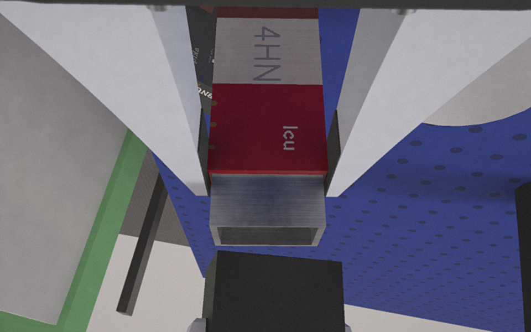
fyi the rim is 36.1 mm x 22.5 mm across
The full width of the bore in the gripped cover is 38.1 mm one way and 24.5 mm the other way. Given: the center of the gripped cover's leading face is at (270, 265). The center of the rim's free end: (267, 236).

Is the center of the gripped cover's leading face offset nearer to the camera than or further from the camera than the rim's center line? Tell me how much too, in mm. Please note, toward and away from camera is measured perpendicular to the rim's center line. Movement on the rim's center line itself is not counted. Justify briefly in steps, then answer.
Leading end at (270, 265), rim at (267, 236)
Gap along the axis ≈ 7.0 mm
Pushed straight on, it lands at (270, 245)
Its miss has a component of 9.0 px further from the camera
Scale that way ≈ 0.83 px/mm
Offset = 9.0 / 0.83 = 10.8 mm
So: further, 10.8 mm
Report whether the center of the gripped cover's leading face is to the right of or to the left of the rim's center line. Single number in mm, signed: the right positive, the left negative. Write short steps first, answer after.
Leading end at (270, 265), rim at (267, 236)
Gap along the axis ≈ 7.0 mm
Pushed straight on, it lands at (270, 245)
Its miss has a component of 3.4 px to the right
Scale that way ≈ 2.91 px/mm
Offset = 3.4 / 2.91 = 1.2 mm
So: 1.2
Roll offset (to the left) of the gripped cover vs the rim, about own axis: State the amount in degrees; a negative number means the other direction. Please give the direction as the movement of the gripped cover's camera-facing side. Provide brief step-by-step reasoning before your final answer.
Across its leading end, its midline runs from (211, 260) to (326, 270)
Matched to the rim, that would run from (210, 263) to (330, 267)
So it's rolled about 13° to the right
So: -13
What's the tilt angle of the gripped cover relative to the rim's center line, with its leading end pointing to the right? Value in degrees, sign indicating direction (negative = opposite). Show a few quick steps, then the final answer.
Leading end at (270, 265)
20 mm back along its center line: (269, 326)
If it were straight, that would be at (270, 326)
The difference has a component of 1.7 px to the left
At about 3.06 px/mm, that's 1.7 / 3.06 = 0.6 mm
Its tail end leans asin(0.6 / 20) = 2° that way, so its leading end points to the right
So: 2
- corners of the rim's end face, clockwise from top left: (209, 225), (326, 226), (317, 246), (215, 245)
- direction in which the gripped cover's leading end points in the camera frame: [0.03, -0.90, 0.44]
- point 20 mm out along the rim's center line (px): (267, 298)
